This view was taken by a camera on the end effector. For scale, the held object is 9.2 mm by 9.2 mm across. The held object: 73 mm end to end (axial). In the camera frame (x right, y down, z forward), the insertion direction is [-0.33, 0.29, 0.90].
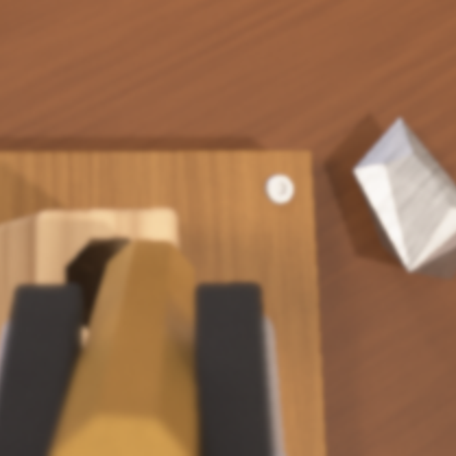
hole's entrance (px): (110, 285)
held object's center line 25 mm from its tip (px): (143, 332)
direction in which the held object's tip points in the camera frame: [-0.03, 0.11, 0.99]
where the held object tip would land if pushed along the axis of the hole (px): (125, 285)
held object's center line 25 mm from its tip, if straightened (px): (223, 276)
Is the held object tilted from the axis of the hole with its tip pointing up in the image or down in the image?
up
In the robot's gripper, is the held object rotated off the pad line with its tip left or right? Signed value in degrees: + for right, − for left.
0
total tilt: 21 degrees
